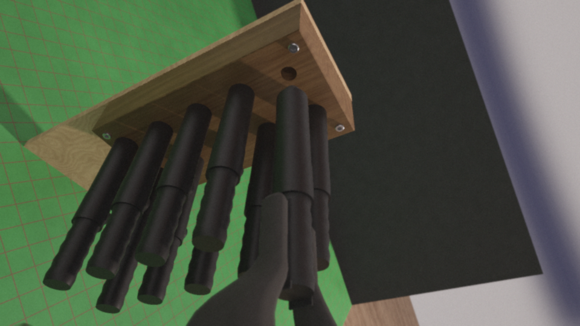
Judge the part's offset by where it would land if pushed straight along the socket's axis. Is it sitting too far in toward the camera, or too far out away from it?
Too far in toward the camera
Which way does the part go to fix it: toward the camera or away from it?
Away from the camera, 1.3 mm.
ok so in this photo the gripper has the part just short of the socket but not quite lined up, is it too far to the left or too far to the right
too far to the right
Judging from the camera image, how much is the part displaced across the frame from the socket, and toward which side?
1.9 mm toward the right
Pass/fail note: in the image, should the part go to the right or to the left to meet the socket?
To the left
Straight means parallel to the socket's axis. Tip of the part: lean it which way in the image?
Right
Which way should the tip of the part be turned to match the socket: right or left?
Right
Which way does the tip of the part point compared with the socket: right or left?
Left
